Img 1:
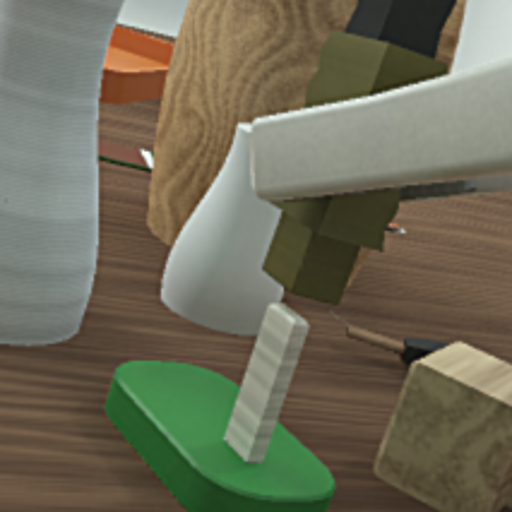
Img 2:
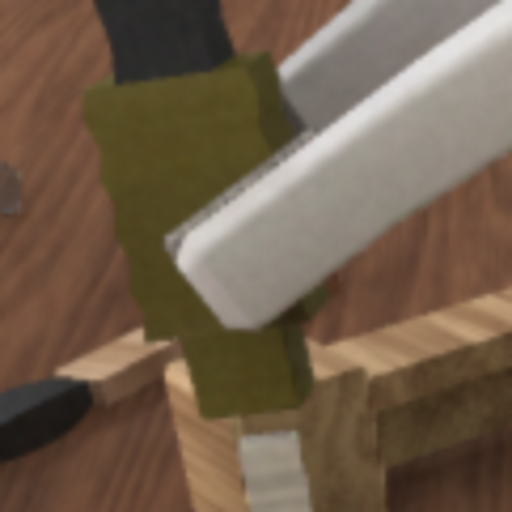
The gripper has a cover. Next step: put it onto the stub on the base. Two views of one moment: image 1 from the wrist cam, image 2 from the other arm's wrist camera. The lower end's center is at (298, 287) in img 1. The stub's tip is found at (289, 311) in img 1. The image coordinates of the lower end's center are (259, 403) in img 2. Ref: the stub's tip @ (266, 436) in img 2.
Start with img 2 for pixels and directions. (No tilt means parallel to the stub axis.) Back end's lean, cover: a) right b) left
b
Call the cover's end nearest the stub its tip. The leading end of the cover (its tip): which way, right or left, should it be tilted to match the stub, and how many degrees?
Left, 3°
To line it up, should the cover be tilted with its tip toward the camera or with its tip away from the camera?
Tilt it 5° with its tip away from the camera.
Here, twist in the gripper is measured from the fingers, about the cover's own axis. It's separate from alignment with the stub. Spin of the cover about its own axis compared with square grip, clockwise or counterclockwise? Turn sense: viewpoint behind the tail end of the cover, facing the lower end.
clockwise
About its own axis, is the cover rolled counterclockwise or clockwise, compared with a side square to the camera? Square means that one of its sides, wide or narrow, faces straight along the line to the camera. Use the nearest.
clockwise
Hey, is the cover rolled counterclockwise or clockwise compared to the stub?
clockwise
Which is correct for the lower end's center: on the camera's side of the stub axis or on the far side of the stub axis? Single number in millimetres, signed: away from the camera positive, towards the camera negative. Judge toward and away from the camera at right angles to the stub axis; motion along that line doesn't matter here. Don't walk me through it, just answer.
0
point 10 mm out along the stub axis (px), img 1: (315, 236)
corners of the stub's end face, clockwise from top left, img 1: (275, 303), (284, 304), (305, 320), (295, 319)
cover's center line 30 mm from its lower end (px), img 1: (385, 52)
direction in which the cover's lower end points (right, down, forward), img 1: [-0.31, 0.93, 0.18]
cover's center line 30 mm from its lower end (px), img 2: (179, 78)
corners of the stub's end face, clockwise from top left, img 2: (242, 436), (291, 430), (291, 435), (242, 442)
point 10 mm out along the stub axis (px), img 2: (247, 336)
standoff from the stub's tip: 3 mm
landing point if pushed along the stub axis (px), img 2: (266, 435)
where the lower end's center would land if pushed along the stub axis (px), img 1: (290, 311)
